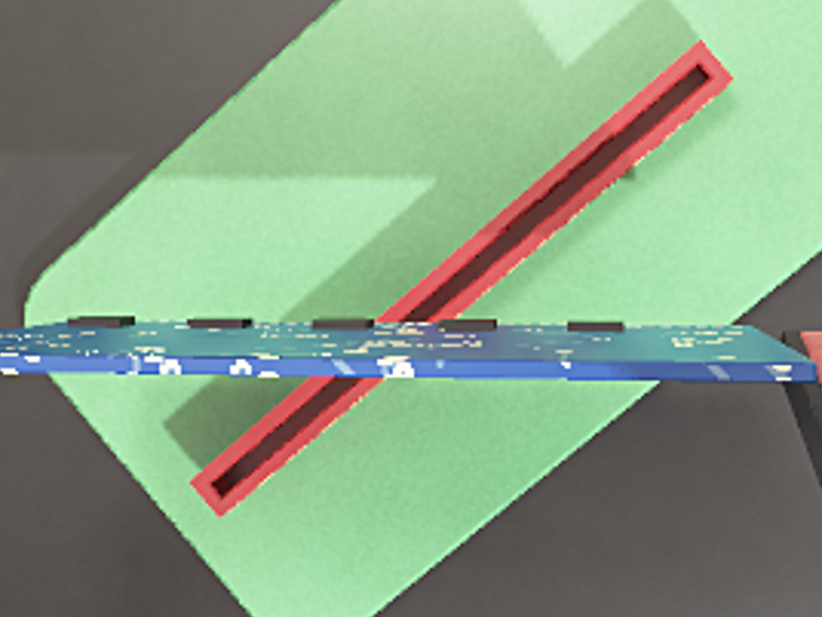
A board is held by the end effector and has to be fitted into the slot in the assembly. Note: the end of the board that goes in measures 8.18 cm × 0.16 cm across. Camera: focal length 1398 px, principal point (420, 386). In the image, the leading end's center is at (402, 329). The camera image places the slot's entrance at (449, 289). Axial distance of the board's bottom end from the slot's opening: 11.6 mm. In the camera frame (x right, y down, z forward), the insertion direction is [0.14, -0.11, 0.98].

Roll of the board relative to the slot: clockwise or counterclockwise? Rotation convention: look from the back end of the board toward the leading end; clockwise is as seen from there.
clockwise
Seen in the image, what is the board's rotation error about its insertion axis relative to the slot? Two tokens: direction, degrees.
clockwise 41
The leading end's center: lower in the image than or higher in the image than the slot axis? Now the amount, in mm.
lower, 4.4 mm
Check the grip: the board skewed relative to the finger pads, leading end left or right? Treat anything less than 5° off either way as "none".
right
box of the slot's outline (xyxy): [215, 69, 703, 492]
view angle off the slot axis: 7°
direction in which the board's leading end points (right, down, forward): [0.13, -0.10, 0.99]
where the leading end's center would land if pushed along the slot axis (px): (416, 323)
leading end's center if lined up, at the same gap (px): (438, 292)
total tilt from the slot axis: 1°
